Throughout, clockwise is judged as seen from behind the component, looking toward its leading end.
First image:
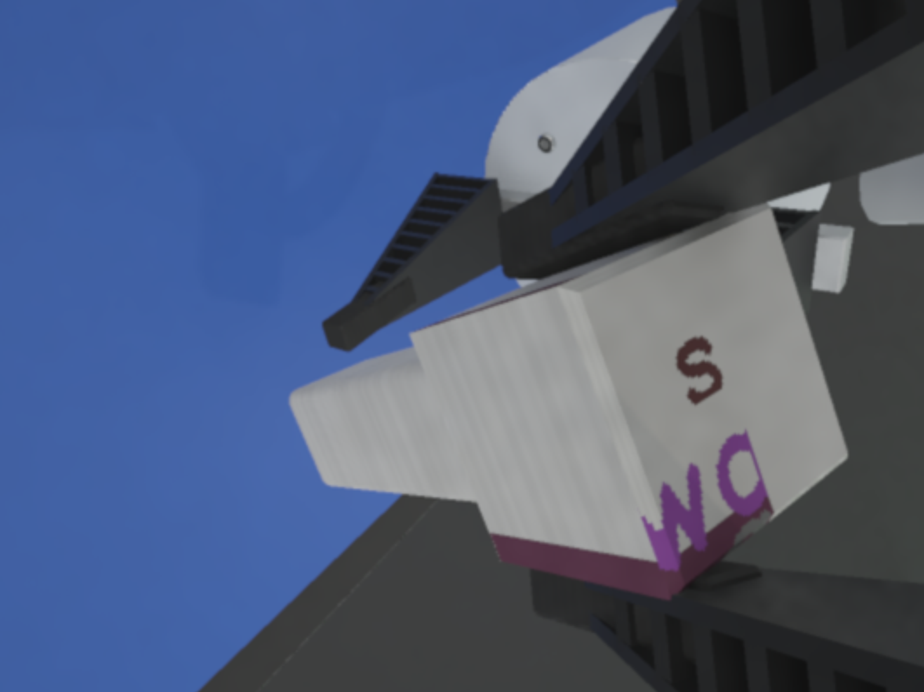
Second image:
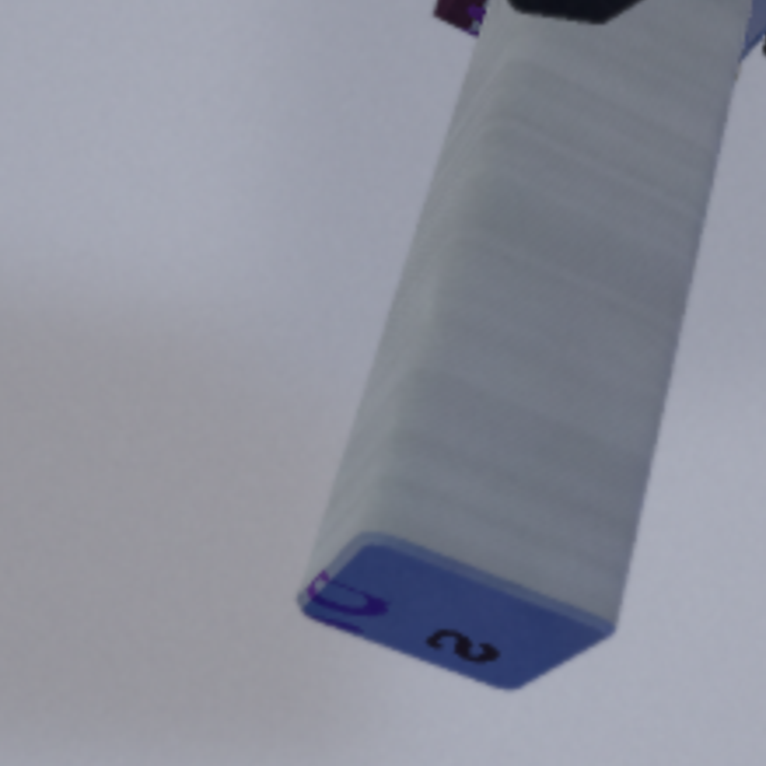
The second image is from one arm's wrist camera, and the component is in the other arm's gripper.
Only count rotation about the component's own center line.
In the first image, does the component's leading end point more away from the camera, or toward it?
Away

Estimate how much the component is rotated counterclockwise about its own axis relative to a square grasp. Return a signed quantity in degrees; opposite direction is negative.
19
